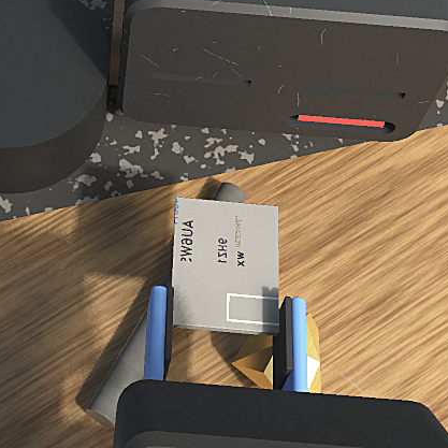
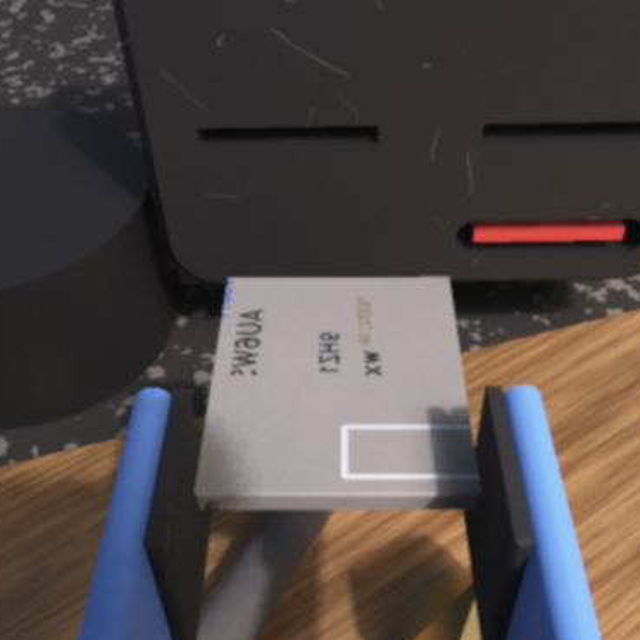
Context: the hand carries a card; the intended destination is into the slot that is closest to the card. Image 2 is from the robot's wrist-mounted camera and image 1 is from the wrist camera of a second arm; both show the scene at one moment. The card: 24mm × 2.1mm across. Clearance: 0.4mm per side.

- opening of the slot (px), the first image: [201, 79]
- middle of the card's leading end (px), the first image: [226, 203]
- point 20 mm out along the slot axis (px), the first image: [199, 149]
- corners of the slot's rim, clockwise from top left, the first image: [153, 72], [251, 80], [249, 86], [152, 78]
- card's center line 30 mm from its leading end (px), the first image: [224, 321]
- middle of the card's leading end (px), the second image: [338, 285]
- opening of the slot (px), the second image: [288, 137]
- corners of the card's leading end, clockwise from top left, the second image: [228, 277], [448, 276], [446, 292], [230, 293]
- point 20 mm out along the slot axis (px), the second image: [283, 221]
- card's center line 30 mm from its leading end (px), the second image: [337, 485]
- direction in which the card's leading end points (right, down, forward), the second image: [0.01, -0.76, 0.65]
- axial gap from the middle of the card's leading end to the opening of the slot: 35 mm
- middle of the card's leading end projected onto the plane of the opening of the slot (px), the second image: [337, 124]
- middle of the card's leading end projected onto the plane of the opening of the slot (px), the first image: [228, 78]

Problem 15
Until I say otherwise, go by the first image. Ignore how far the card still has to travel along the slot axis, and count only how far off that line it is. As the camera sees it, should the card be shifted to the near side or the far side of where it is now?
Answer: the far side

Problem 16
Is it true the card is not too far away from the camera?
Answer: Yes

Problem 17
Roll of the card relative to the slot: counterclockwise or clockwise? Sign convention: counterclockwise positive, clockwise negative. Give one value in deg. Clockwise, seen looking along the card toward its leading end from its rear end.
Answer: 0

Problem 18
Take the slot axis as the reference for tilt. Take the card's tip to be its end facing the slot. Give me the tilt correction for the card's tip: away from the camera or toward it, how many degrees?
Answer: Toward the camera, 3°

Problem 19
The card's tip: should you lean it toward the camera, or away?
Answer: toward

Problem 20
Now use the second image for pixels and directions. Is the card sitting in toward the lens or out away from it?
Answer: in

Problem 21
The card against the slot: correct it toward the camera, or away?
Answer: away
